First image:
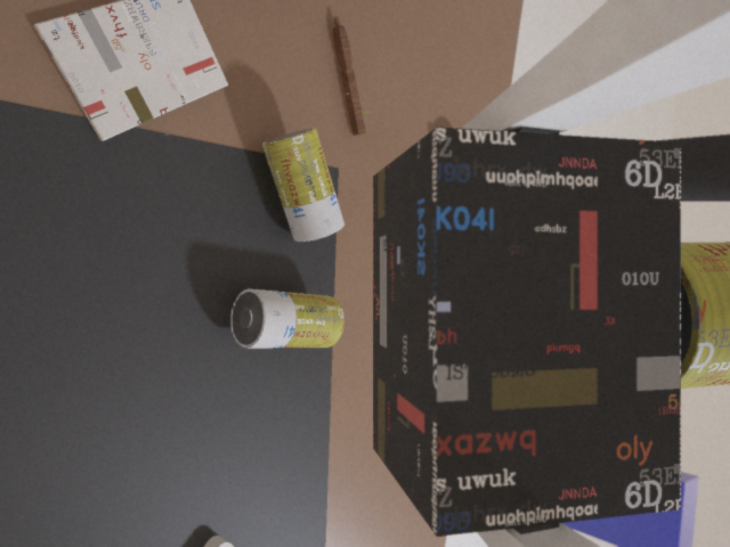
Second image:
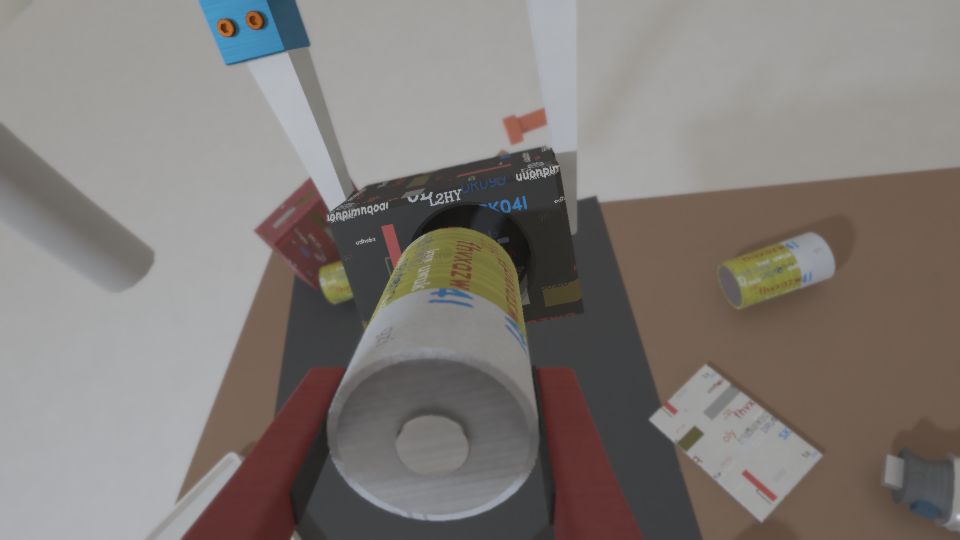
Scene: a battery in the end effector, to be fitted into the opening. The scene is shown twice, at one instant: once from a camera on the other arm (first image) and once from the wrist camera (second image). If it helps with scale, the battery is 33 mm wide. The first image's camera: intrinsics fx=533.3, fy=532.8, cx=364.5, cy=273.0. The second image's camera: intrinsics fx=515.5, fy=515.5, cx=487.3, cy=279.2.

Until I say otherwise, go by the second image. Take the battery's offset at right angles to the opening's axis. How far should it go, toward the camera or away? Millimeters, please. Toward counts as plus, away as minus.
+3.6 mm
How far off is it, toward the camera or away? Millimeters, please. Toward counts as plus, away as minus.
-3.6 mm
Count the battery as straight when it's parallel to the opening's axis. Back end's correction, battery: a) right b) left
b
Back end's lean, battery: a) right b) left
a
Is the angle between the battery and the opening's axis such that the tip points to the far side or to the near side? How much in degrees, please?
Near side, 1°
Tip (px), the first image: (636, 316)
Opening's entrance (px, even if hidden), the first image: (606, 298)
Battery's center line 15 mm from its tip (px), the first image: (691, 313)
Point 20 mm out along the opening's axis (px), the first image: (685, 297)
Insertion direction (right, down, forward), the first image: [-0.98, 0.00, -0.22]
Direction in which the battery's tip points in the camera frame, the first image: [-0.97, 0.02, -0.25]
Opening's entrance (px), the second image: (471, 265)
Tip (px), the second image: (455, 287)
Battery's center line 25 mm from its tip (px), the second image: (449, 332)
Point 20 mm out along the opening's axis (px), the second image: (466, 292)
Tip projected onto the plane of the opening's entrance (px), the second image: (458, 275)
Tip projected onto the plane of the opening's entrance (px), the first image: (600, 317)
